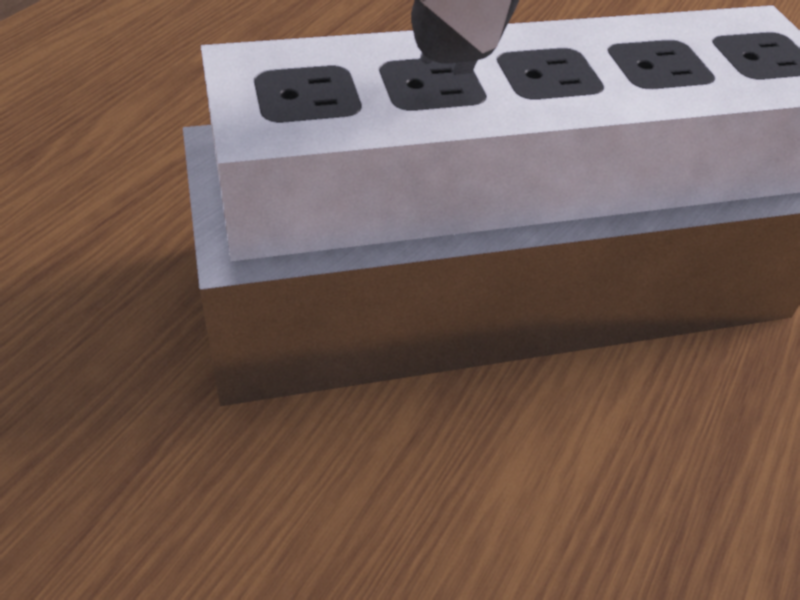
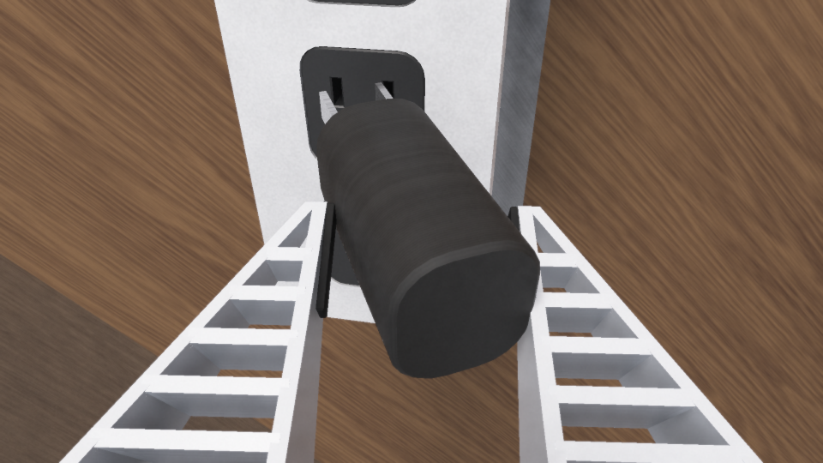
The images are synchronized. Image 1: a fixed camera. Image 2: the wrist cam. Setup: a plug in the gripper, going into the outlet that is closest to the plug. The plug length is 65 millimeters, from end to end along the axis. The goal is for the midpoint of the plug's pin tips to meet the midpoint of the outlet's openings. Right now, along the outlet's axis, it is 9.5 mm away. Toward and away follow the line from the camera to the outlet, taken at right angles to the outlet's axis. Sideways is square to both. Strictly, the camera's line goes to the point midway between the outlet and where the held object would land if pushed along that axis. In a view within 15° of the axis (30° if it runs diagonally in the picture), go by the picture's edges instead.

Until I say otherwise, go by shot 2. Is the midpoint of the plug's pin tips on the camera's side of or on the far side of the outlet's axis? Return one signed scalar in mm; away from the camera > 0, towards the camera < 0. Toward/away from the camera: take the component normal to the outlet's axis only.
-2.7
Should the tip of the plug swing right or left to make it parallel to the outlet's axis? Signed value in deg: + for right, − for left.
27
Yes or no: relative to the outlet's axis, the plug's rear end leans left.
No
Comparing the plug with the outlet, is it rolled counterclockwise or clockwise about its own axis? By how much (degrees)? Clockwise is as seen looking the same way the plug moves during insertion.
0°
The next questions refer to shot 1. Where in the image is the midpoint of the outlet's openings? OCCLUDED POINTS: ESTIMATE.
(432, 82)
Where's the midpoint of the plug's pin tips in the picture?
(443, 56)
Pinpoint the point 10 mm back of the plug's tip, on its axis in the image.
(449, 40)
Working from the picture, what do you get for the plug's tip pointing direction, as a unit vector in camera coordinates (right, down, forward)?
[-0.14, 0.22, 0.97]
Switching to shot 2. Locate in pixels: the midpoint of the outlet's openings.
(363, 114)
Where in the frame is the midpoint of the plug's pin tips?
(352, 119)
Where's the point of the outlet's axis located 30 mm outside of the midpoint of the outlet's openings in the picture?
(328, 178)
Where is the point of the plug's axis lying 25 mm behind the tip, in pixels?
(385, 177)
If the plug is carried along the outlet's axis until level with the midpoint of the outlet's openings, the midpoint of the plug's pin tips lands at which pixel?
(362, 102)
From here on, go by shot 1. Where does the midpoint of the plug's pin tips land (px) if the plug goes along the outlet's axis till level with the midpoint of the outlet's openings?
(441, 81)
